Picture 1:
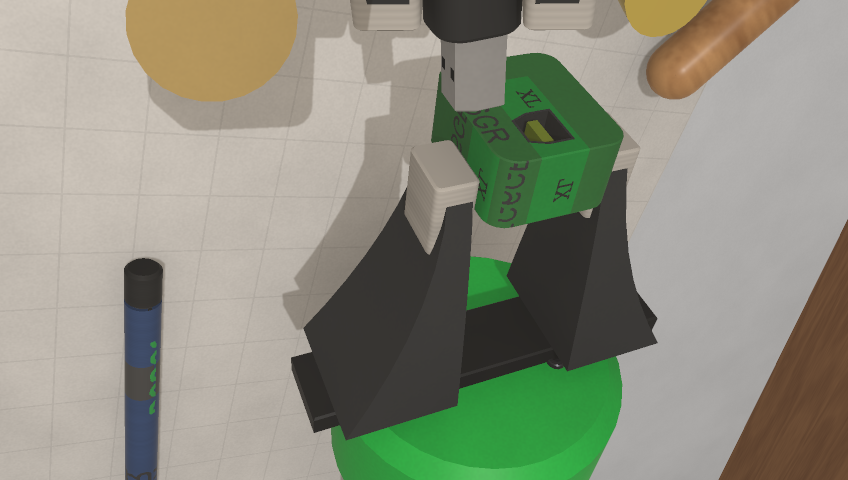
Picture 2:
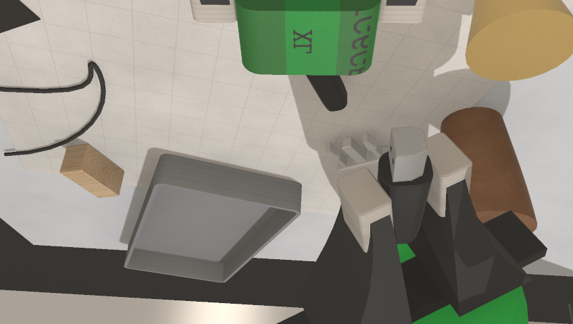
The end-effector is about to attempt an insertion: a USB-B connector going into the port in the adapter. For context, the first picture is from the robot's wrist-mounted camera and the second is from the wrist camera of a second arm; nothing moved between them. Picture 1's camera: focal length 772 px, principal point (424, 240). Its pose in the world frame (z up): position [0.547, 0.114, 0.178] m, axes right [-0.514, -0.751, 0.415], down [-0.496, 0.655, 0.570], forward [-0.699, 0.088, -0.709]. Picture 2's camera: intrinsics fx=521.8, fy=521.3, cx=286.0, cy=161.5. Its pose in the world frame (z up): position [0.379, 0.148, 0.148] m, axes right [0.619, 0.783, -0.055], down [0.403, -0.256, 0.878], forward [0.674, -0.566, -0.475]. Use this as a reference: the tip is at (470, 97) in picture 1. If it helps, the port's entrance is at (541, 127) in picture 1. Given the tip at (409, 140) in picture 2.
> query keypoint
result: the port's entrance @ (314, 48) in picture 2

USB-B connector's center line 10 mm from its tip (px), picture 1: (471, 36)
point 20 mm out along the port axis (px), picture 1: (565, 30)
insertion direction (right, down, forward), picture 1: [-0.09, 0.70, 0.70]
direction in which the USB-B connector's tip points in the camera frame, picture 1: [0.03, 0.74, 0.67]
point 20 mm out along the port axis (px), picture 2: (312, 111)
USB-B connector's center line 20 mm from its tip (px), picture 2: (403, 182)
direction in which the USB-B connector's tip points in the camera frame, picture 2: [-0.12, -0.51, -0.85]
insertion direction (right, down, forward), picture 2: [-0.02, -0.59, -0.81]
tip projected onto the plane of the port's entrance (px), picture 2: (424, 85)
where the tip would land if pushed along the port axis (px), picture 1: (456, 186)
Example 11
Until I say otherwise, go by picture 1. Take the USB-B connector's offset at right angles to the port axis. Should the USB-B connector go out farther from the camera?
Yes
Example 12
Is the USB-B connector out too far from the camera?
No
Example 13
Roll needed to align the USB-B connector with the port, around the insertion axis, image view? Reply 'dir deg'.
ccw 3
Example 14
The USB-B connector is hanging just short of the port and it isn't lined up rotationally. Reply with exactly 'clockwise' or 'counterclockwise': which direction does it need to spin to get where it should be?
counterclockwise
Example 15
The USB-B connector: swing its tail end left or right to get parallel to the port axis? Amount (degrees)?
7° right
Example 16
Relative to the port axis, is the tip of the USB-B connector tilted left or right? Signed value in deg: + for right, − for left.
7
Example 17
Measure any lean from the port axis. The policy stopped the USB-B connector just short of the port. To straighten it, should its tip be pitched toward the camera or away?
Its tip should be pitched away from the camera.
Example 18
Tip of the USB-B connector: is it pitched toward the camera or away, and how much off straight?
Toward, 2°
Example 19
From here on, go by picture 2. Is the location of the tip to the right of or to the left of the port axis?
right
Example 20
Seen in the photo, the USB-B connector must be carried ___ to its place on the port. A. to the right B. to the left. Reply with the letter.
B
